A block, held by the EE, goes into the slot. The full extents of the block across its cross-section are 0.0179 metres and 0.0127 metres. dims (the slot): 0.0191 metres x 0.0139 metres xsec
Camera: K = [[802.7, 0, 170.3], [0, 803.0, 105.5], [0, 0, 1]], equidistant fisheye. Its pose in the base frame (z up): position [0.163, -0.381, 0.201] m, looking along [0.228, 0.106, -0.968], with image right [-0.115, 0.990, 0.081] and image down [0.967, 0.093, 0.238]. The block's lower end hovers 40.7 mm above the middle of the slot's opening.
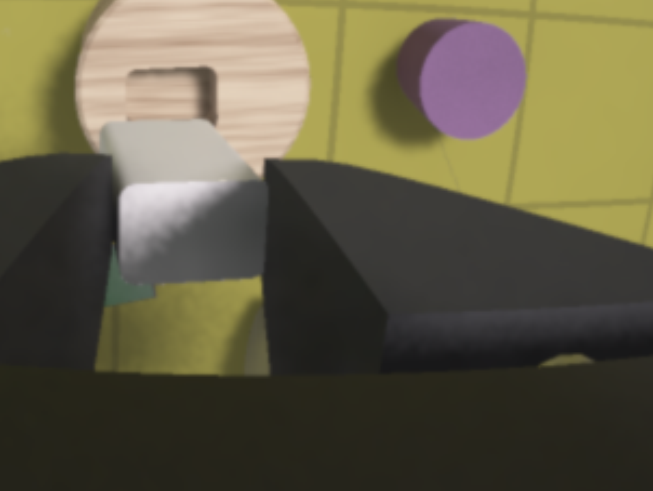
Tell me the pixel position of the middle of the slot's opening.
[172, 100]
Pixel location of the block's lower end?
[156, 159]
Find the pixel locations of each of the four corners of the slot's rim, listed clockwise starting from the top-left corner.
[124, 69], [217, 65], [218, 130], [127, 135]
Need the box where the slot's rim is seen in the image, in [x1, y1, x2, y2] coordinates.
[124, 65, 218, 135]
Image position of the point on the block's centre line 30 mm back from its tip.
[189, 222]
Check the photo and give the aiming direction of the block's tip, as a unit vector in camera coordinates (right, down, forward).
[-0.15, -0.20, 0.97]
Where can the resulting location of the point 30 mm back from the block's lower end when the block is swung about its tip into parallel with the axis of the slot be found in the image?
[172, 233]
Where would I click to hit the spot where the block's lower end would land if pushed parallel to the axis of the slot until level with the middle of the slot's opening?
[143, 99]
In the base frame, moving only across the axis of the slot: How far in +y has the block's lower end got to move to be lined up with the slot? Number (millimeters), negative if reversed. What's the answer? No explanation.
5.8
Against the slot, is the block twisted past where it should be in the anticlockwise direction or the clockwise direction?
clockwise
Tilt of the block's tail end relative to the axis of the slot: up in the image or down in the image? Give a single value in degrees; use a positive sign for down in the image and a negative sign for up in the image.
-2.4
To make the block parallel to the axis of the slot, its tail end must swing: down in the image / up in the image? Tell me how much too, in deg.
Down, 2.4°
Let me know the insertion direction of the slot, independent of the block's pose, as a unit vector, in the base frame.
[0.00, 0.00, -1.00]
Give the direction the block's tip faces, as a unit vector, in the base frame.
[0.05, -0.07, -1.00]
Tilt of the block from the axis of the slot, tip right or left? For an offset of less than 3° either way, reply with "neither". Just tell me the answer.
Left
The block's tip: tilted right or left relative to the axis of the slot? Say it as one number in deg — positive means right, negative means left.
-4.2
